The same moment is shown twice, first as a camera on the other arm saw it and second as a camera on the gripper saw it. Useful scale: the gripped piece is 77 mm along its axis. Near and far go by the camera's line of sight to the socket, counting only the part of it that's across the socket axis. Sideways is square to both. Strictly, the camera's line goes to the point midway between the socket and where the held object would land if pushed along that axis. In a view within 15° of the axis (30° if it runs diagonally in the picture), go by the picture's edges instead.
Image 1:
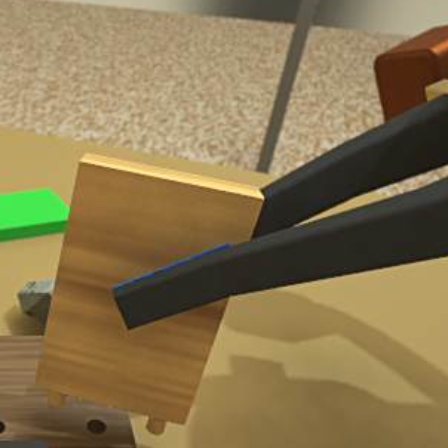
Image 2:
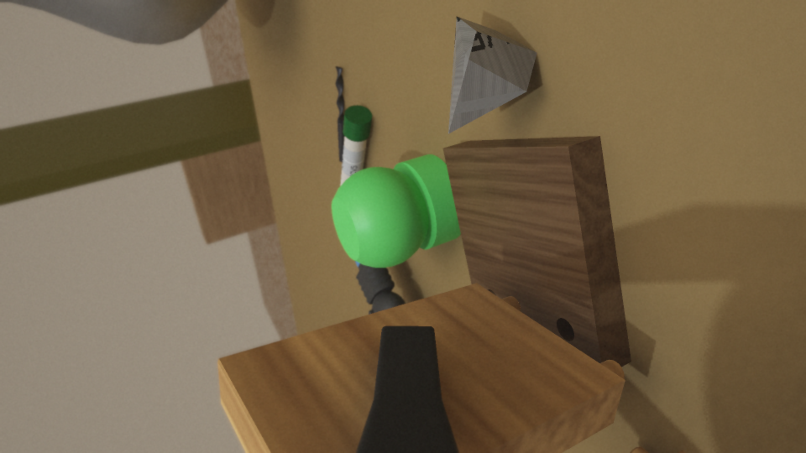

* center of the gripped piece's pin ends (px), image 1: (103, 417)
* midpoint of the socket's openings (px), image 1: (46, 426)
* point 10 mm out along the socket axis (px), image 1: (47, 404)
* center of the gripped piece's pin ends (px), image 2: (560, 335)
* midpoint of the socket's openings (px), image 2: (525, 312)
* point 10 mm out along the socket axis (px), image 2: (496, 326)
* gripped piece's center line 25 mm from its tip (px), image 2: (485, 365)
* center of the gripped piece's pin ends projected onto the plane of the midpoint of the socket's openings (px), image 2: (570, 330)
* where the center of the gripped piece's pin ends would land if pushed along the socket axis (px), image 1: (102, 425)
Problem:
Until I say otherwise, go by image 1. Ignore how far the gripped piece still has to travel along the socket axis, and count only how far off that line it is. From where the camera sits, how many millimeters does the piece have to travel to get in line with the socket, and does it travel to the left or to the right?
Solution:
17.6 mm, to the left
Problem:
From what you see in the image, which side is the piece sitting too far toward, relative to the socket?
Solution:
The right
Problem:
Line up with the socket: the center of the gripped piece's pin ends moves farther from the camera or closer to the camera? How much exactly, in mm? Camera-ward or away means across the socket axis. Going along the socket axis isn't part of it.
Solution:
3.8 mm closer
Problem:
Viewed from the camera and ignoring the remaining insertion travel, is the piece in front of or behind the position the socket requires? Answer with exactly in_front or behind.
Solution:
behind
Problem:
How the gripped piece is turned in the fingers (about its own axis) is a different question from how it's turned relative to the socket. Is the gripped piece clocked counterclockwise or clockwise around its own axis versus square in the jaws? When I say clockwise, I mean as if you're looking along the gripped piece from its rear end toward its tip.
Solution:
clockwise
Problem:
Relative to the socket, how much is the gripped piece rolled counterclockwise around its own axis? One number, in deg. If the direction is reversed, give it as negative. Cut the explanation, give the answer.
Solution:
-15.6
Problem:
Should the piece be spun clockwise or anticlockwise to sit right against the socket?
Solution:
anticlockwise
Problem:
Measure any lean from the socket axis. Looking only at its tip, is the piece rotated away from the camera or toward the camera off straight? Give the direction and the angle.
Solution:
Toward the camera, 10.5°
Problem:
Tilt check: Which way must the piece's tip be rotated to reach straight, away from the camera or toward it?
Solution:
The tip must be rotated 10.5° away from the camera.
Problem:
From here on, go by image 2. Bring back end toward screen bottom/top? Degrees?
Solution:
Toward screen bottom, 3.5°
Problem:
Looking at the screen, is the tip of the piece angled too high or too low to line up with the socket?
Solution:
Too low
